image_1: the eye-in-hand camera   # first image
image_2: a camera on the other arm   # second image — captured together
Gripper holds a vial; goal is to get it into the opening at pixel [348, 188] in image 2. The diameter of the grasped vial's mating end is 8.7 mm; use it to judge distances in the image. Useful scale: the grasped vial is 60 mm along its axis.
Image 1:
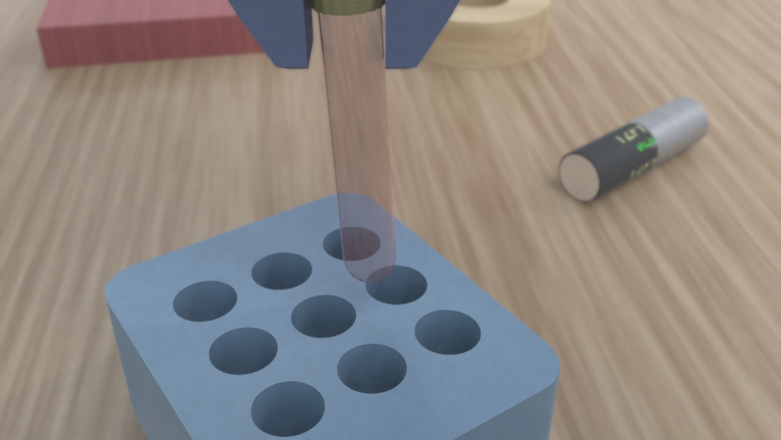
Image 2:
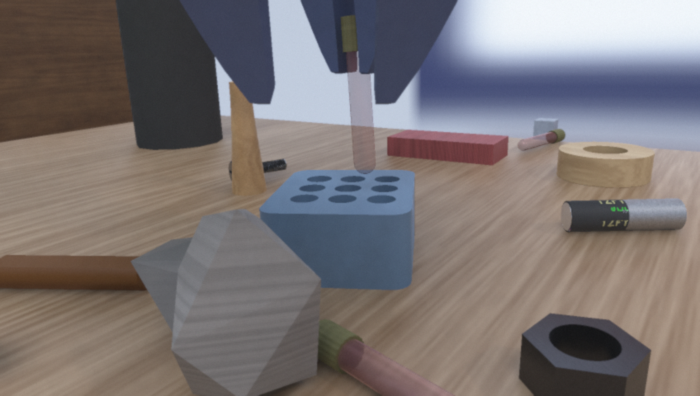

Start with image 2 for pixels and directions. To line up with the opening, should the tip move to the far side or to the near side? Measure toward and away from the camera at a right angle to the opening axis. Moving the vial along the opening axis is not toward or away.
Far side
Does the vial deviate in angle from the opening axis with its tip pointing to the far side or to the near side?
Near side
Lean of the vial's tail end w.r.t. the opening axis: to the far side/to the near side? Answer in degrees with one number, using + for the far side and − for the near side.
+2
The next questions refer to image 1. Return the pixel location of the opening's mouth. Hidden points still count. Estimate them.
(323, 315)
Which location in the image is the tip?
(371, 276)
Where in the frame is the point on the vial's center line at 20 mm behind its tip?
(363, 174)
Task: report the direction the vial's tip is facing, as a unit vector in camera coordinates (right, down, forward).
[0.05, 0.82, 0.57]
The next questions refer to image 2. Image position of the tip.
(365, 173)
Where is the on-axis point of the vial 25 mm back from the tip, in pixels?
(361, 111)
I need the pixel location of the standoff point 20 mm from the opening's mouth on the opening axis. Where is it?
(346, 140)
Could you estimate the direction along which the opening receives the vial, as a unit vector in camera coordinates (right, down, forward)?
[0.03, 0.96, 0.29]
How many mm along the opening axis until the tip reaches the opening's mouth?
7 mm
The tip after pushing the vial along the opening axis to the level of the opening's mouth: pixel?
(365, 190)
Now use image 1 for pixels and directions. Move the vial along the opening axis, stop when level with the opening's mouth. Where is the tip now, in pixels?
(371, 308)
